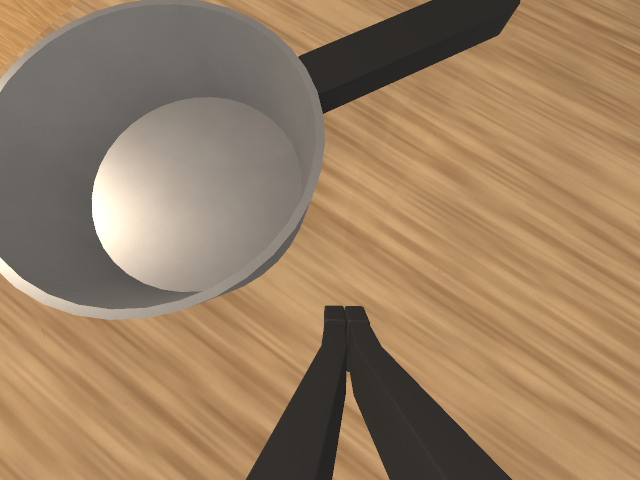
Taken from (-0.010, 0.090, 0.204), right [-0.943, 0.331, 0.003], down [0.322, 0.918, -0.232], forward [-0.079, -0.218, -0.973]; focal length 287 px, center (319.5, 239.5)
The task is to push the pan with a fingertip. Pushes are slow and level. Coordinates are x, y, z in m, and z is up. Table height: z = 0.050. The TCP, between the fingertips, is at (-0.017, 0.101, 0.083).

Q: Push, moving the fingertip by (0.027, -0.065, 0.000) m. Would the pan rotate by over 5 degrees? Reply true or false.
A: false

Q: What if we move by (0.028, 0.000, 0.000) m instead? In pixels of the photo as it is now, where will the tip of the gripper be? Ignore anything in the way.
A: (278, 352)

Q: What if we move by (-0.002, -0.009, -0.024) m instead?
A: (336, 304)
